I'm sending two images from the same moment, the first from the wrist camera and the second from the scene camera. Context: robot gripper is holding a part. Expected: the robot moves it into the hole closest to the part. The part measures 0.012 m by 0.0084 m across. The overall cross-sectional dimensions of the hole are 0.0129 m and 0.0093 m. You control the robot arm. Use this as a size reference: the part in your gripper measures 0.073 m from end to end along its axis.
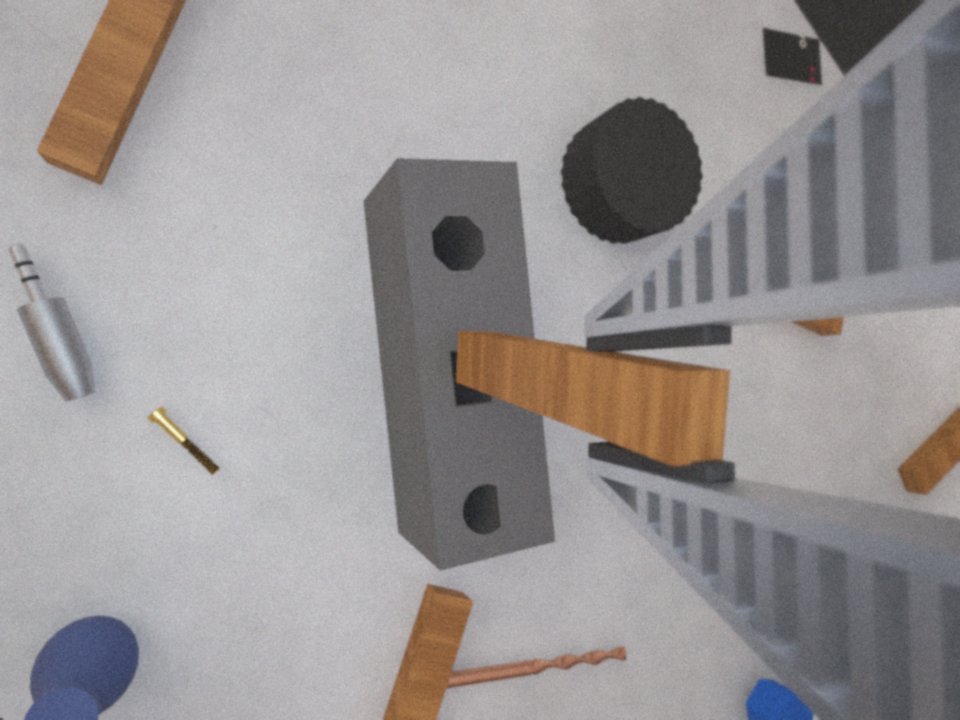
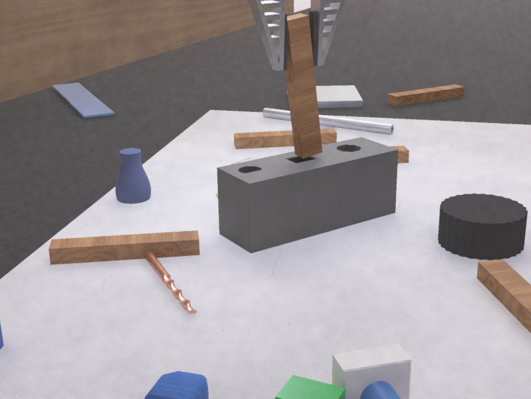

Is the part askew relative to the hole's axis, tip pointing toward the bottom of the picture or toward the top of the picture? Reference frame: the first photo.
up
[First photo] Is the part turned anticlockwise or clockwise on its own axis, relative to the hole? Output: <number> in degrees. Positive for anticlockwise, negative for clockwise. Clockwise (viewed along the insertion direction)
-5
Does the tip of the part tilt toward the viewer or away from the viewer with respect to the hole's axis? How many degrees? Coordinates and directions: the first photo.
toward, 1 degree
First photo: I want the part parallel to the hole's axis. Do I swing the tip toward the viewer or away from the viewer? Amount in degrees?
away, 1 degree
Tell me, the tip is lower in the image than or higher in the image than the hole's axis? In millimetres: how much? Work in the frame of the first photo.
higher, 4.8 mm
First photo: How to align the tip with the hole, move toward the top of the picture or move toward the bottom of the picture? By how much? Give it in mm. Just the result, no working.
down, 4.8 mm
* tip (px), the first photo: [473, 356]
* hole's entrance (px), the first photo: [472, 376]
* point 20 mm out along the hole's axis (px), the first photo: [508, 376]
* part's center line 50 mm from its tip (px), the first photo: [597, 389]
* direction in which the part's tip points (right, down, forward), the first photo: [-0.41, -0.11, 0.91]
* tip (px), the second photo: [308, 153]
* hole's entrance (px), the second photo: [301, 158]
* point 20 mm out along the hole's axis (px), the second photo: [301, 121]
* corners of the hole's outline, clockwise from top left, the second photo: [286, 158], [305, 154], [316, 158], [296, 162]
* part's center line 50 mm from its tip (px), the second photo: [298, 61]
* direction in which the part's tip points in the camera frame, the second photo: [0.12, 0.90, 0.42]
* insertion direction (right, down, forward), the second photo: [0.01, 0.94, 0.35]
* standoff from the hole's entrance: 2.1 mm
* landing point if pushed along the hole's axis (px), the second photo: [308, 157]
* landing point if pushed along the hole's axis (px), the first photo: [470, 356]
